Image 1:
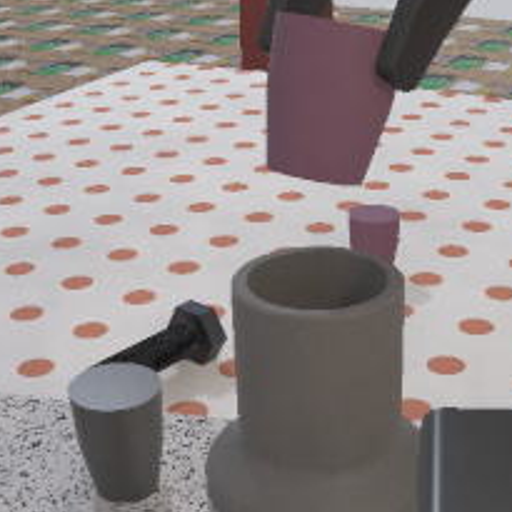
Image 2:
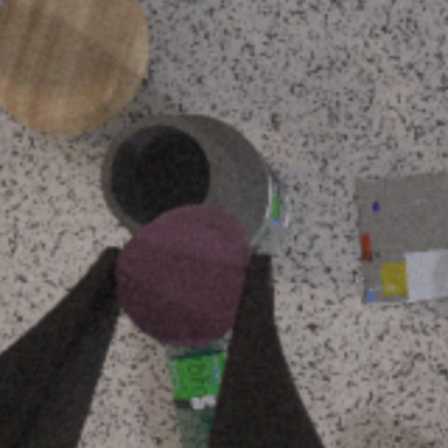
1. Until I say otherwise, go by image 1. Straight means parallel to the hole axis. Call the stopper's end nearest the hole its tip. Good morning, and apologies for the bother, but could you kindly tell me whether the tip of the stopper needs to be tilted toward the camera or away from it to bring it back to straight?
Away
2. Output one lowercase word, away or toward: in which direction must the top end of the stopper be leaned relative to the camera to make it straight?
toward
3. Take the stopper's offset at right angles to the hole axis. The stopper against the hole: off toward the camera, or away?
away
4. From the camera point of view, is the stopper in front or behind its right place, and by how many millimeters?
Behind, 17.3 mm
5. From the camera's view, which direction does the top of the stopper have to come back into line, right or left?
Left
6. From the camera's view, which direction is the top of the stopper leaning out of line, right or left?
Right
